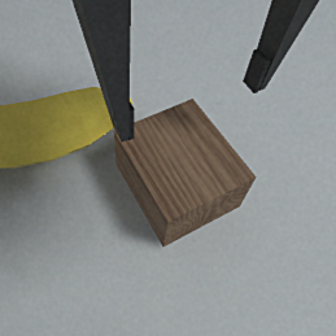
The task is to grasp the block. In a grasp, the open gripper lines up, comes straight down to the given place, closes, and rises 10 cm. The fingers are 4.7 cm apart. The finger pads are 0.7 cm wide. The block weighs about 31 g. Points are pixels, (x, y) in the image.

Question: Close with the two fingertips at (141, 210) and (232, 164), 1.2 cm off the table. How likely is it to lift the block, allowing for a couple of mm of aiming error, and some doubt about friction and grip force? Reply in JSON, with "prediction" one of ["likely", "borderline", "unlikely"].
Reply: {"prediction": "likely"}
